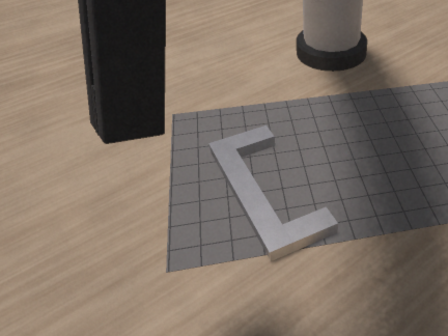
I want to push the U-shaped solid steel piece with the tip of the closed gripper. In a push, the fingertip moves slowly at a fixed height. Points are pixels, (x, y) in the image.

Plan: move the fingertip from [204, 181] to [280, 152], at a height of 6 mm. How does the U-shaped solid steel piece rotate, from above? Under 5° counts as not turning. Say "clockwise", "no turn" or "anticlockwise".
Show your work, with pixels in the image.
In the image, it goes mostly right.
The center of mass is at [258, 188].
The push's line passes above the center of mass.
Pushing right, above the center of mass, turns it clockwise.
Answer: clockwise
